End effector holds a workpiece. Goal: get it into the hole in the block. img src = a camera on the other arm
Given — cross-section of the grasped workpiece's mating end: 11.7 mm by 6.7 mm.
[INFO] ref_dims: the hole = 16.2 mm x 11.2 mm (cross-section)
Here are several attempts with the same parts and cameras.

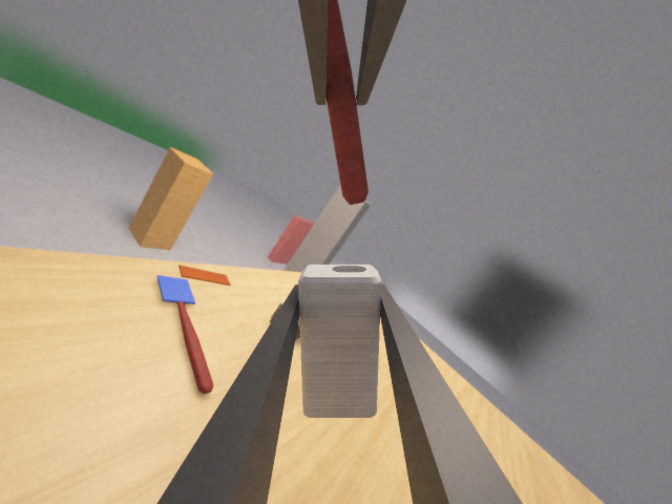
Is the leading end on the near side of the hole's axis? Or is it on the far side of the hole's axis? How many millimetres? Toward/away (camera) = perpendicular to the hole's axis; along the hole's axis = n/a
far side, 0.9 mm

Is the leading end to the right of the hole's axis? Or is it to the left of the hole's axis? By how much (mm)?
right, 3.2 mm

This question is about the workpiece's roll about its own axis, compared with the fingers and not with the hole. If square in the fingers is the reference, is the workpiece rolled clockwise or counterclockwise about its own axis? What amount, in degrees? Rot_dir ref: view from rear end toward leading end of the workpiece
0°

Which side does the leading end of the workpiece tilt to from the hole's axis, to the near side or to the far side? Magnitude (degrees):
far side, 5°

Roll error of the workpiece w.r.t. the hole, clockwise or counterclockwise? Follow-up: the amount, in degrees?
counterclockwise, 4°
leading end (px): (356, 203)

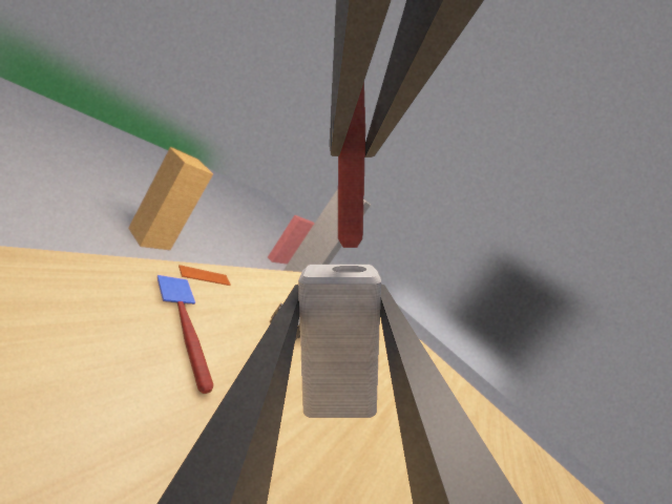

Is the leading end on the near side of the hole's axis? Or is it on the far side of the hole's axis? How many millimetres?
far side, 1.5 mm

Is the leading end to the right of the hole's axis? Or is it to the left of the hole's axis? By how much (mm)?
right, 0.3 mm

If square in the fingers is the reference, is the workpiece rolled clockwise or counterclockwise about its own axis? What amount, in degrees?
clockwise, 12°

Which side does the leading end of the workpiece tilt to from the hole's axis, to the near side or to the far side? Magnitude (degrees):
0°

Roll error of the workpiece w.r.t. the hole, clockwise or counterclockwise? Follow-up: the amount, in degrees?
0°
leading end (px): (350, 247)
